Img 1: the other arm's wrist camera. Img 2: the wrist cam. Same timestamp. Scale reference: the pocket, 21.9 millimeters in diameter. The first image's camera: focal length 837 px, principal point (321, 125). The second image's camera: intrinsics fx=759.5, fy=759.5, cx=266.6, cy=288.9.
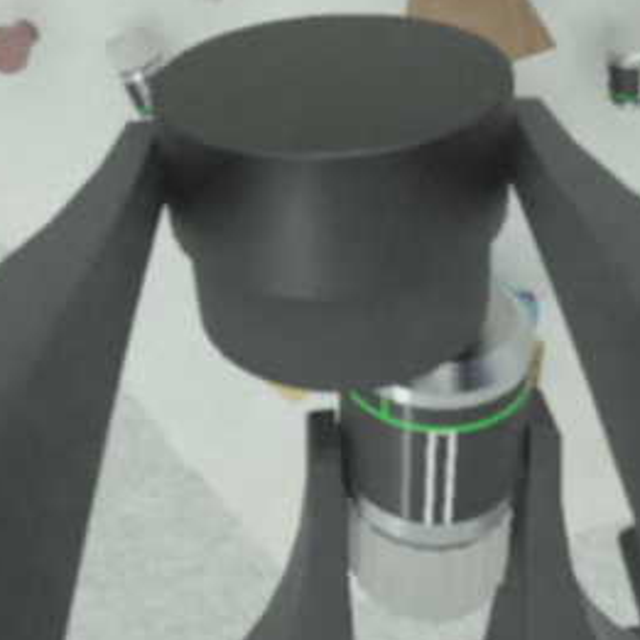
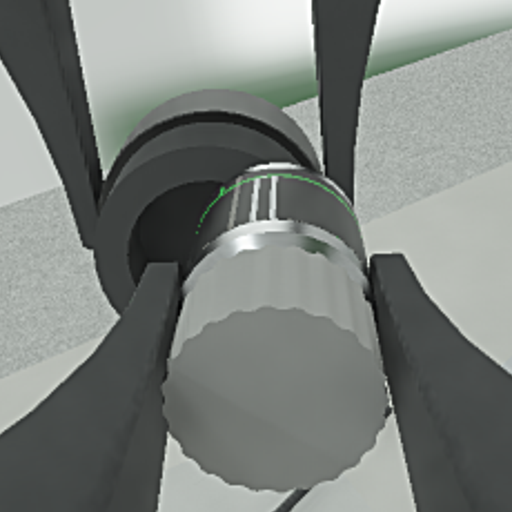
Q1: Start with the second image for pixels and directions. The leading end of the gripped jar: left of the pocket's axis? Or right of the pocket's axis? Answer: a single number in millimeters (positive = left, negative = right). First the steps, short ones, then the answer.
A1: Leading end at (279, 235), pocket at (210, 259)
Gap along the axis ≈ 1.0 mm
Pushed straight in, it lands at (278, 232)
Its miss has a component of 67.2 px right
Scale that way ≈ 7.63 px/mm
Offset = 67.2 / 7.63 = 8.8 mm
Final answer: -8.8
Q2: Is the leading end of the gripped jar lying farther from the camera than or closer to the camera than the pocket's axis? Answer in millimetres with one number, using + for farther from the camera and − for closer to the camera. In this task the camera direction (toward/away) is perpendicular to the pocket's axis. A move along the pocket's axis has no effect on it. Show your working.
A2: The second image: leading end at (279, 235), pocket at (210, 259)
The first image: leading end at (434, 308), pocket at (343, 288)
Let g be the gap along the axis, d the offset away from the second image's camera, and s the offset to the right in the second image
s ≈ 8.8 mm
In the second image it looks -4.3 mm out along the axis: 0.43 g + 0.9 d - 0.09 s = -4.3
In the first image it looks 2.5 mm out along the axis: 0.8 g - 0.59 d - 0.1 s = 2.5
Solving: g = 1.0 mm, d = -4.4 mm
Final answer: -4.4
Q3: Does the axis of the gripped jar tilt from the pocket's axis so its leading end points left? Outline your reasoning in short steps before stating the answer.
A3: Leading end at (279, 235)
30 mm back along its center line: (275, 362)
If it were straight, that would be at (285, 361)
The difference has a component of 10.1 px left
At about 10.66 px/mm, that's 10.1 / 10.66 = 0.9 mm
Its tail end leans asin(0.9 / 30) = 2° that way, so its leading end points right
Final answer: No
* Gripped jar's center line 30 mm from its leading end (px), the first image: (426, 509)
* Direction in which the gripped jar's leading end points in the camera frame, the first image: [-0.03, -0.90, -0.44]
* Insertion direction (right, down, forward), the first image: [-0.06, -0.90, -0.44]
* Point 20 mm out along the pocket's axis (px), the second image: (199, 337)
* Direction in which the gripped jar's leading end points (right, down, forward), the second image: [0.02, -0.46, 0.89]
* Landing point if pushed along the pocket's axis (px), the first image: (434, 300)
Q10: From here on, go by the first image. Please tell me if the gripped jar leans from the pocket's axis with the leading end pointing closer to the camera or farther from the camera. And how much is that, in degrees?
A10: 0 deg
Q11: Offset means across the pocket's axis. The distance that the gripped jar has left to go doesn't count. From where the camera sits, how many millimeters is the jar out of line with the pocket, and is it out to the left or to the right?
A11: 9.6 mm, to the right
